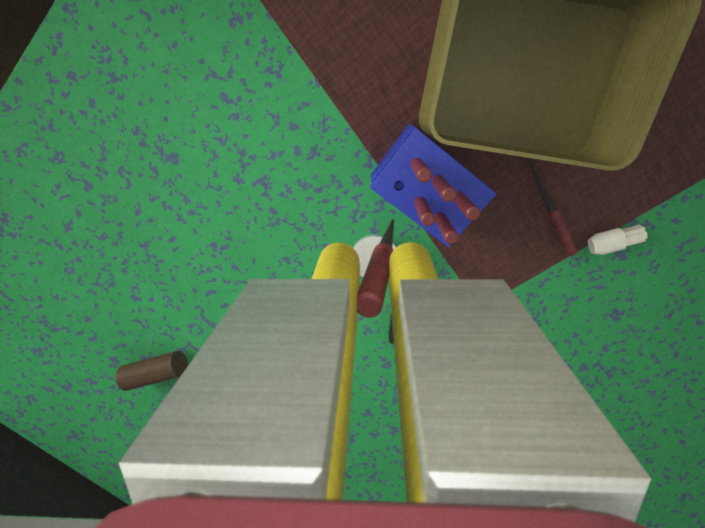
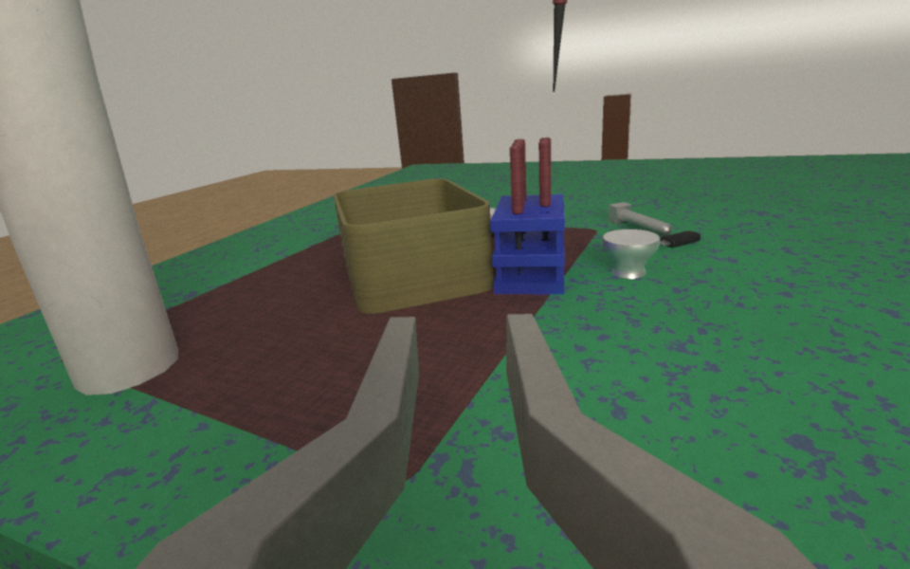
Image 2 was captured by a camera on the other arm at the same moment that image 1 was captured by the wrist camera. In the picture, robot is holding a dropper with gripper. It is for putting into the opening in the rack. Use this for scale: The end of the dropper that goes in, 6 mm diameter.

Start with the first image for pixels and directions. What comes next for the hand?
Tilt the dropper's rear end 7° right, pivoting on its tip. Move the dropper 0.0069 m right and 0.0021 m toward the top of the picture. Then push it straight in.
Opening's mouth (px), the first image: (399, 185)
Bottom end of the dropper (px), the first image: (393, 220)
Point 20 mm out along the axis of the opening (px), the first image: (401, 192)
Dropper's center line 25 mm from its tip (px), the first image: (388, 236)
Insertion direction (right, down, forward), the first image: [0.05, -0.38, 0.92]
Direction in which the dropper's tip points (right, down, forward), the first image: [0.18, -0.38, 0.91]
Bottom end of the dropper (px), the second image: (553, 92)
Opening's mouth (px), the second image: (544, 212)
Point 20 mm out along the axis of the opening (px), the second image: (544, 181)
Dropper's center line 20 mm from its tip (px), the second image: (556, 53)
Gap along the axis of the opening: 0.0715 m
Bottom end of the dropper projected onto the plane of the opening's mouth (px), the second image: (553, 214)
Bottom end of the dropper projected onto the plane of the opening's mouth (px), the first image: (388, 188)
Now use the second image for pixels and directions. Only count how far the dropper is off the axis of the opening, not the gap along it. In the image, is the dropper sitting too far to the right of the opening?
Yes
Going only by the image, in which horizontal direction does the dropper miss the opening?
Rightward
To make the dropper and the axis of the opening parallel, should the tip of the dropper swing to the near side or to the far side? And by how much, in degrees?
6° to the near side
